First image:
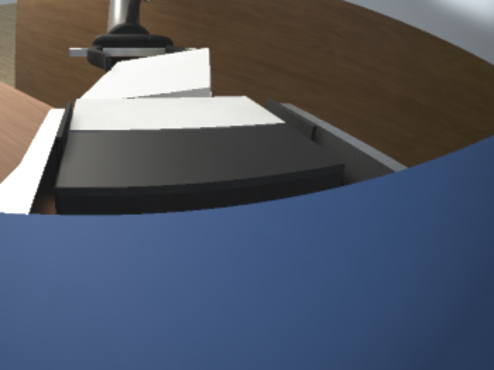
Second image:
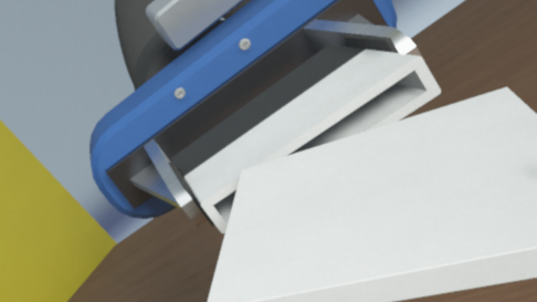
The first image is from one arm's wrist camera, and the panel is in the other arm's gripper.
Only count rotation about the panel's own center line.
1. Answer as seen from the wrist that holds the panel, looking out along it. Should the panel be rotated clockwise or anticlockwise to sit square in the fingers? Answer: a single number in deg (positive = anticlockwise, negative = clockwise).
14
